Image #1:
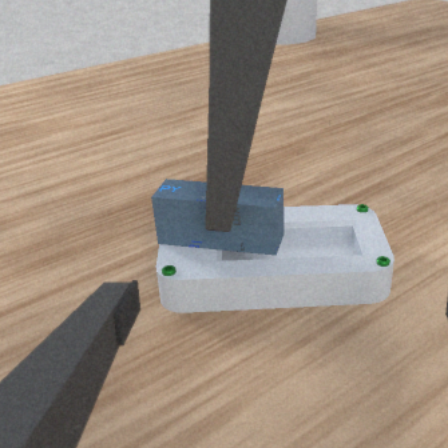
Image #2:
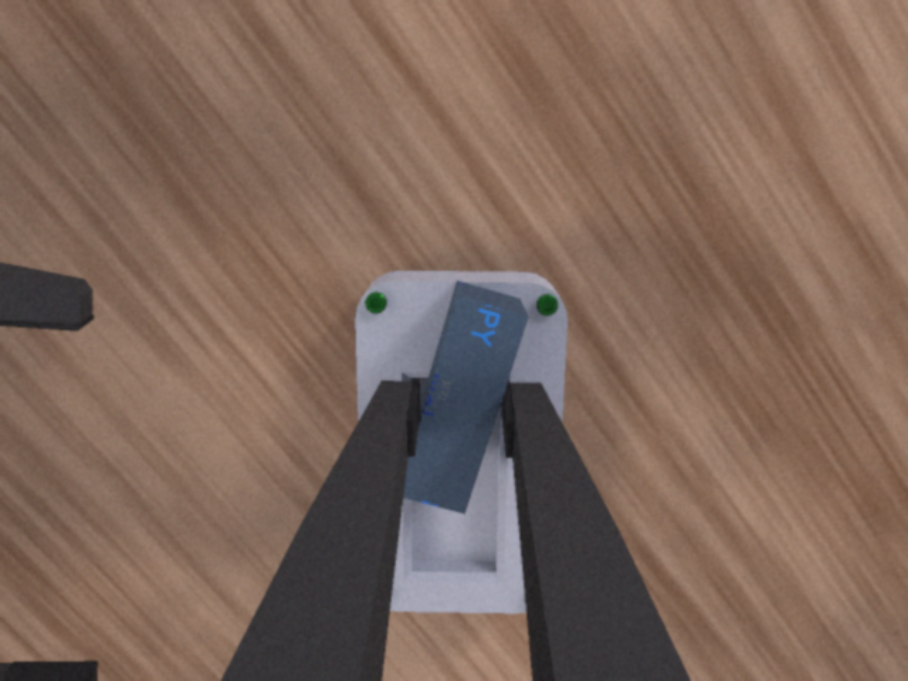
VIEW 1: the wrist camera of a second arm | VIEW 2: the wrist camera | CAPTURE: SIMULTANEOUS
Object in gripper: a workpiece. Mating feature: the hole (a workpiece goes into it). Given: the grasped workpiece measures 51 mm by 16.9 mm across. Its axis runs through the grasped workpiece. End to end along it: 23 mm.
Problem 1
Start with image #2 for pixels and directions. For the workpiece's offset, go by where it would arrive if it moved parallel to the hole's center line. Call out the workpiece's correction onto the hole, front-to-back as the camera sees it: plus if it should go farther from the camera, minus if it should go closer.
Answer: +29.4 mm
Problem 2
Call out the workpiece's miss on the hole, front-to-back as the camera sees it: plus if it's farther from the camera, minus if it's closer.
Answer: -29.4 mm
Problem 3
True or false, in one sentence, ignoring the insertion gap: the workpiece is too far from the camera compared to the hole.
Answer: False, it is not too far from the camera.
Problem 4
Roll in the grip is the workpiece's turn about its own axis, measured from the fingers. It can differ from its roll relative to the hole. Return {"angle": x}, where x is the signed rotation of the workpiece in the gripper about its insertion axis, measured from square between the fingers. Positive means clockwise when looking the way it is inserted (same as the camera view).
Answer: {"angle": 15.6}
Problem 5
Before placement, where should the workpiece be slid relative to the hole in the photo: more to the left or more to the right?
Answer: It should be slid more to the left.
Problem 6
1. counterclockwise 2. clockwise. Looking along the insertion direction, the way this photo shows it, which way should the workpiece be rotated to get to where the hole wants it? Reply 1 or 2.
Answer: 1
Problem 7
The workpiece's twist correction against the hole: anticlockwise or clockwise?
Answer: The twist correction is anticlockwise.
